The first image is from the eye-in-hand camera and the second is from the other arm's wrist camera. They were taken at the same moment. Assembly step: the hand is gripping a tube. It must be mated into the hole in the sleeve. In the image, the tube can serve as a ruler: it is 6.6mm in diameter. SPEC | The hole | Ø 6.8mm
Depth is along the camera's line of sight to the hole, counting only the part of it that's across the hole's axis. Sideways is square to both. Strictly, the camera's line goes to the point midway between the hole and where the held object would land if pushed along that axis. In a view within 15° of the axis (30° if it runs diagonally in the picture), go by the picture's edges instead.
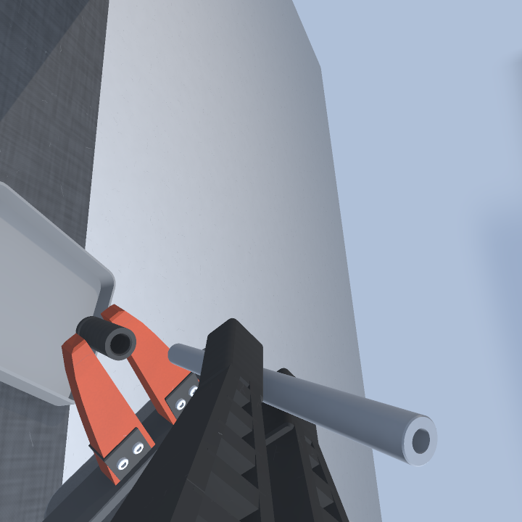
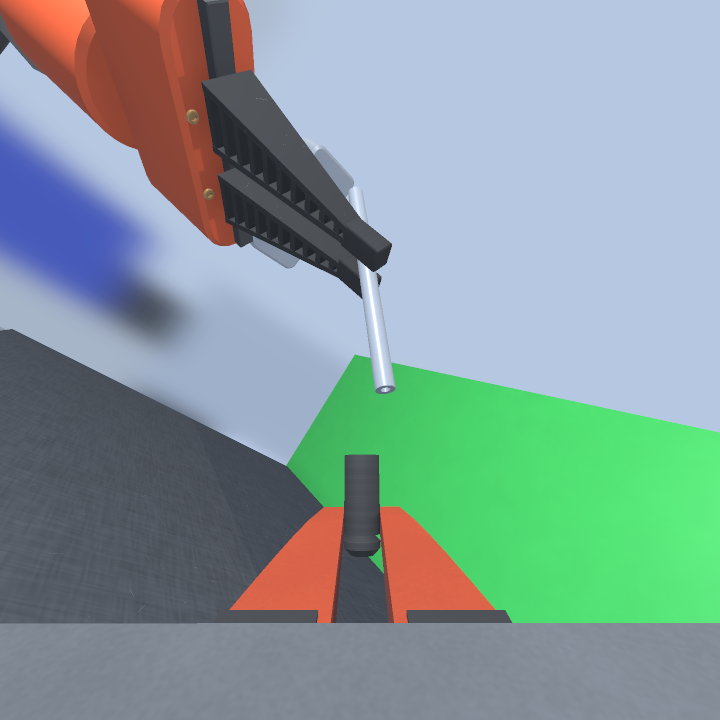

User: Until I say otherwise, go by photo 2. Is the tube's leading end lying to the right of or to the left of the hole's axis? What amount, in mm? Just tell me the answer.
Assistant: 7.7 mm right
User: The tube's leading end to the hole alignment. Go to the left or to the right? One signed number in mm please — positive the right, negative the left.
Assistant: -7.7
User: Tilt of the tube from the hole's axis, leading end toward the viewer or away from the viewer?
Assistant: toward
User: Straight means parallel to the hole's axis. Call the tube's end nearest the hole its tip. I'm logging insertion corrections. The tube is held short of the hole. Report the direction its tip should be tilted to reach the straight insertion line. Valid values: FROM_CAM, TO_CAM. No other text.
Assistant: FROM_CAM
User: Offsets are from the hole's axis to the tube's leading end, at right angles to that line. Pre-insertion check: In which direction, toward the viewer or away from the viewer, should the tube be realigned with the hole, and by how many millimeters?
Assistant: Away from the viewer, 5.8 mm
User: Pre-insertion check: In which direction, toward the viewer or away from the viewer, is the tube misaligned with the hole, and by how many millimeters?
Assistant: Toward the viewer, 5.8 mm
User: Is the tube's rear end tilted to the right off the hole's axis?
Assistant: no
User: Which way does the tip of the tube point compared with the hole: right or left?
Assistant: Right
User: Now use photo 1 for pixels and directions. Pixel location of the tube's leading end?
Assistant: (177, 354)
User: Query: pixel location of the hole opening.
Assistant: (121, 344)
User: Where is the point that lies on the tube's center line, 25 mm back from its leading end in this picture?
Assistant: (209, 365)
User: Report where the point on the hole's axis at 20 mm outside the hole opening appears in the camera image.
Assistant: (150, 356)
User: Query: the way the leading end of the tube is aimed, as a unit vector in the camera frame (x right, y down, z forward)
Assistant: [-0.48, 0.06, 0.87]
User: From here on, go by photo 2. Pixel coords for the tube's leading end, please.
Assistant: (385, 389)
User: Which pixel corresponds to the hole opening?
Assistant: (361, 455)
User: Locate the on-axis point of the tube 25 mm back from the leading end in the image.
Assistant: (375, 324)
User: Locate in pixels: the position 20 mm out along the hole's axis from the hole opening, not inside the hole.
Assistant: (361, 393)
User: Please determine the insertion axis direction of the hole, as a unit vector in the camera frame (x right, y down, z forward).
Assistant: [0.00, 0.96, -0.29]
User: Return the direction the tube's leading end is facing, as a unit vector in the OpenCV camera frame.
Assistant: [0.10, 0.87, -0.49]
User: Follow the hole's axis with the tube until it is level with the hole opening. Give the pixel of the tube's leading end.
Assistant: (386, 454)
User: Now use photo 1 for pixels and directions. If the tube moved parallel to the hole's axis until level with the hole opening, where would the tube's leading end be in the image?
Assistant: (147, 342)
